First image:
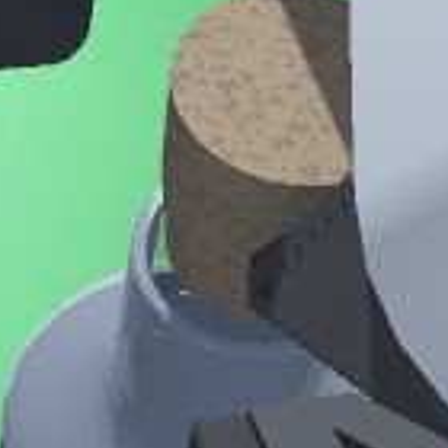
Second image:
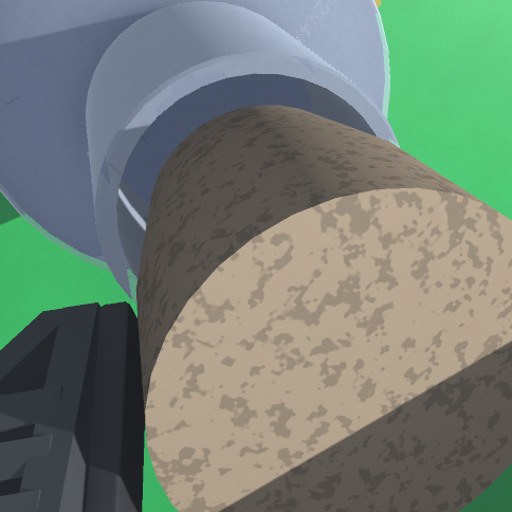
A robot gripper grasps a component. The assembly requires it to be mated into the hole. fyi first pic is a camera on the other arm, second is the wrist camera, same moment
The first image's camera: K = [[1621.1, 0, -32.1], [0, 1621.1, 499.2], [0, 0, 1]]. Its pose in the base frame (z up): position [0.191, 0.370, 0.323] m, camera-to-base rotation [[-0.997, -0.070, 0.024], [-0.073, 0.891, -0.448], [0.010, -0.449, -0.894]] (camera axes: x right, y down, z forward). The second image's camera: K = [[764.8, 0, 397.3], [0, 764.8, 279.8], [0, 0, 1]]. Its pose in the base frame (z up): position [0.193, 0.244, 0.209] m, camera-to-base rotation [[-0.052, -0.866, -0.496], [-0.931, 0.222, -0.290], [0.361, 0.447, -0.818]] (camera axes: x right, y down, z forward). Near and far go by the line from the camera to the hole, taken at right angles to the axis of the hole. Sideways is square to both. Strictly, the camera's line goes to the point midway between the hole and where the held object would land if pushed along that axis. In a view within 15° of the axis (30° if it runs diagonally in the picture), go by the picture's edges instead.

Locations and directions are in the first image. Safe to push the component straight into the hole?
Yes. It's lined up and straight, so push it straight in.
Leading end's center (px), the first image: [252, 246]
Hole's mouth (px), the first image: [250, 253]
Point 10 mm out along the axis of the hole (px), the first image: [263, 211]
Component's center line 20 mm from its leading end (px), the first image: [277, 156]
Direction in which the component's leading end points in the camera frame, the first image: [-0.01, 0.46, 0.89]
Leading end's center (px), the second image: [267, 217]
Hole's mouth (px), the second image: [262, 212]
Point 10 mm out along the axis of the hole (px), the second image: [284, 250]
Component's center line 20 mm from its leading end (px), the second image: [319, 304]
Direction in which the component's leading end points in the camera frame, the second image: [-0.37, -0.44, 0.82]
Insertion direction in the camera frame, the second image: [-0.36, -0.45, 0.82]
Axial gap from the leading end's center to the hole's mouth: 0.0014 m
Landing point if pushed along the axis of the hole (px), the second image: [264, 212]
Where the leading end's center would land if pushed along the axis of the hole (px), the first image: [250, 252]
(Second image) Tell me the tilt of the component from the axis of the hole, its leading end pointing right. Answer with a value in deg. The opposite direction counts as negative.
0
